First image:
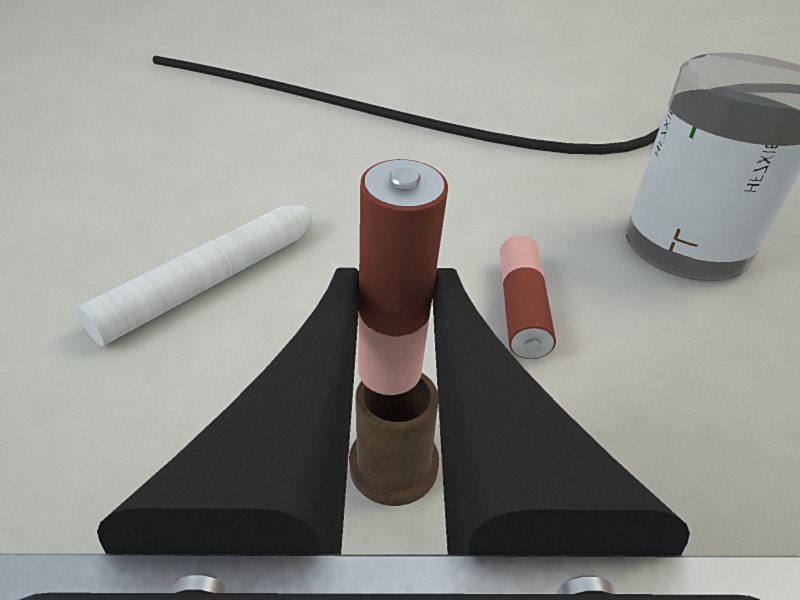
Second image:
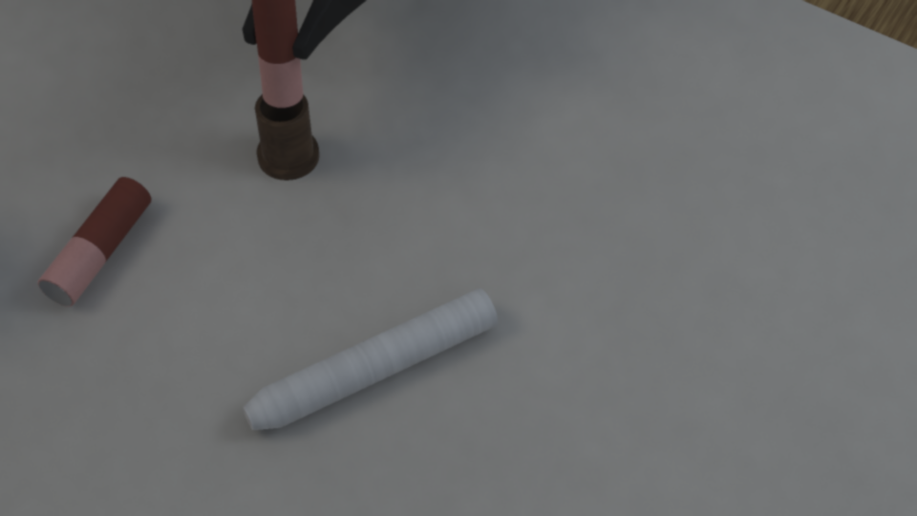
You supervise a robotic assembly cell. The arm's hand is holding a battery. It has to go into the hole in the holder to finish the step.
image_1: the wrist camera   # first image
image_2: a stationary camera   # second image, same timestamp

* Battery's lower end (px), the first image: (389, 369)
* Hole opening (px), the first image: (397, 394)
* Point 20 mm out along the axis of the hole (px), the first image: (399, 332)
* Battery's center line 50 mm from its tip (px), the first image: (404, 181)
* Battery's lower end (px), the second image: (283, 94)
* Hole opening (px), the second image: (281, 105)
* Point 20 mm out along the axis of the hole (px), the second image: (276, 66)
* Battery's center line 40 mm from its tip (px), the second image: (273, 3)
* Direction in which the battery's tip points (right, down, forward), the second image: [-0.02, 0.67, 0.74]
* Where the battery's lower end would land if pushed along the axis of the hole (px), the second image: (285, 109)
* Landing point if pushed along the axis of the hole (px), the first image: (389, 391)

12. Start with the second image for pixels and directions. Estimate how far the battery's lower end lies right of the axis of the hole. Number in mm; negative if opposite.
1.1

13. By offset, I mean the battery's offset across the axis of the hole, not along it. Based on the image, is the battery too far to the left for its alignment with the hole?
No

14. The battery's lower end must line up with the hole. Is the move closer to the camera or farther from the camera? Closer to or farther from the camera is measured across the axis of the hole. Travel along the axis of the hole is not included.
Farther

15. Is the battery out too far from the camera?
No

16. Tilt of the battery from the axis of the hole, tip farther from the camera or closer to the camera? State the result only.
Closer

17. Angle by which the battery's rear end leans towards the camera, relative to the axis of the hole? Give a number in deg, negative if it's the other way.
-6

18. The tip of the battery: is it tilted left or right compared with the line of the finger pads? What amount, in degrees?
Right, 3°

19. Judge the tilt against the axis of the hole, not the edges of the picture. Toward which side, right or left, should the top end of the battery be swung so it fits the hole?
left

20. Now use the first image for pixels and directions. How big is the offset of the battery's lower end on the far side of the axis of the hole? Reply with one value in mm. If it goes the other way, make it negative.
1.0

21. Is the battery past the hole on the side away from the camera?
Yes
